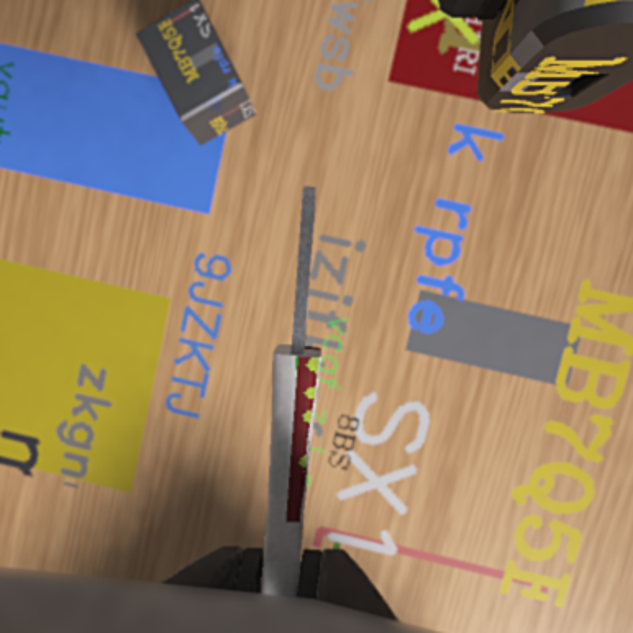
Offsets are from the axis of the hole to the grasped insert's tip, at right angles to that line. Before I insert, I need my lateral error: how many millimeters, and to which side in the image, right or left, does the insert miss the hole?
27 mm, left

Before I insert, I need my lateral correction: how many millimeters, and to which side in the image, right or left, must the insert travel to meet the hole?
27 mm, right

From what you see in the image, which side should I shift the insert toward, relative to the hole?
The right

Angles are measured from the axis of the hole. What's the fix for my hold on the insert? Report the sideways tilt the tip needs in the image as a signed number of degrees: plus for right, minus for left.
-3°

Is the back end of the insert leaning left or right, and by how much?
Left, 3°

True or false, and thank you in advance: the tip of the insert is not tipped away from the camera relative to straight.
False

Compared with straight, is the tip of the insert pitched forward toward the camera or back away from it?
The tip is pitched back away from the camera.

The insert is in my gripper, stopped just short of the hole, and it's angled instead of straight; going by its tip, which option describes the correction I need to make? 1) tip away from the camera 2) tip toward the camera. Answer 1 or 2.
2
